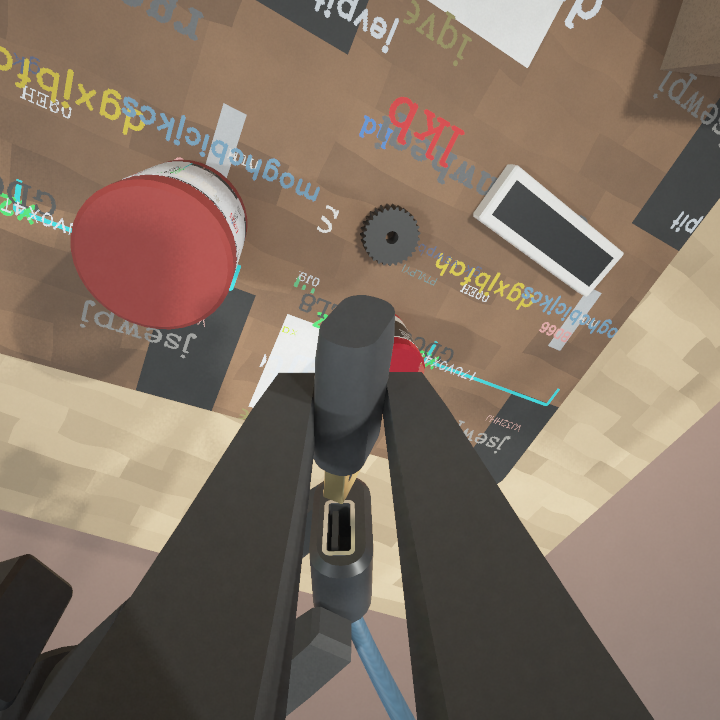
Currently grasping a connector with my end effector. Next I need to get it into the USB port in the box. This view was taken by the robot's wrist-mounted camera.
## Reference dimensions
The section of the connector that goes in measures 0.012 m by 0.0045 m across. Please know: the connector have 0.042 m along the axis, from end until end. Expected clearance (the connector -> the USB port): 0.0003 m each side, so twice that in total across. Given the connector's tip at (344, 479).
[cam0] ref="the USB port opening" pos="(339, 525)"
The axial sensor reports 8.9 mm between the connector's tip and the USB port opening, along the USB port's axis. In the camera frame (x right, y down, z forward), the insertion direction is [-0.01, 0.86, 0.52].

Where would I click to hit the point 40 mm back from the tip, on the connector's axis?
(357, 329)

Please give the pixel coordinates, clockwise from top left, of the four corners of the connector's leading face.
(346, 456), (364, 463), (342, 505), (322, 497)

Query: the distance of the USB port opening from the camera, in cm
10.4 cm

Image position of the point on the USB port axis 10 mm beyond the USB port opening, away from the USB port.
(338, 494)

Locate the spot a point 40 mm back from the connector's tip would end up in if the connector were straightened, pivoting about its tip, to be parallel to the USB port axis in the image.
(342, 313)

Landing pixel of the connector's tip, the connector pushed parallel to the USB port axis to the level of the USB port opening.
(344, 507)

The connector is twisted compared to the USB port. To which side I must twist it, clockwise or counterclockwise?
Counterclockwise

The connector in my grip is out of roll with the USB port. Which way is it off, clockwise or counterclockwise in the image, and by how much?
Clockwise, by 23°.

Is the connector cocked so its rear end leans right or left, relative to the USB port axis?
Right

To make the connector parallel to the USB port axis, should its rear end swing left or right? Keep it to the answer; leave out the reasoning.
Left

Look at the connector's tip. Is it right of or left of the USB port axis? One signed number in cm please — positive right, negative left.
0.1

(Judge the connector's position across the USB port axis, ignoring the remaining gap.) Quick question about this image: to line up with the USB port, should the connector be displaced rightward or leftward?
It should be displaced leftward.

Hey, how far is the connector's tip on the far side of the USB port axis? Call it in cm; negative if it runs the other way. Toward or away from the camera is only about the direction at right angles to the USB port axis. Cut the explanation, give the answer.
0.5

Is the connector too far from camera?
Yes

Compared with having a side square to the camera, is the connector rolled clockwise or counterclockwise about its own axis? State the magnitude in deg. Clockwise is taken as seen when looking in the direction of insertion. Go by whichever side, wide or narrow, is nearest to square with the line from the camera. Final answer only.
Clockwise, 20°

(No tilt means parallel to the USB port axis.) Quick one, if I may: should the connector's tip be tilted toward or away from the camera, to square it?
Toward

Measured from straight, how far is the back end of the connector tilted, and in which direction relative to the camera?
8°, toward the camera

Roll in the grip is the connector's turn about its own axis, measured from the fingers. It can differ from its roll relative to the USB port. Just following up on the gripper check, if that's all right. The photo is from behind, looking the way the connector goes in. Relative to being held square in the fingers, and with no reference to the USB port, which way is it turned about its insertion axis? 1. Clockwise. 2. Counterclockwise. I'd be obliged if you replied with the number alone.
1

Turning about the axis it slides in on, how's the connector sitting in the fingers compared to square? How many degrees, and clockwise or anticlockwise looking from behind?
24 degrees clockwise
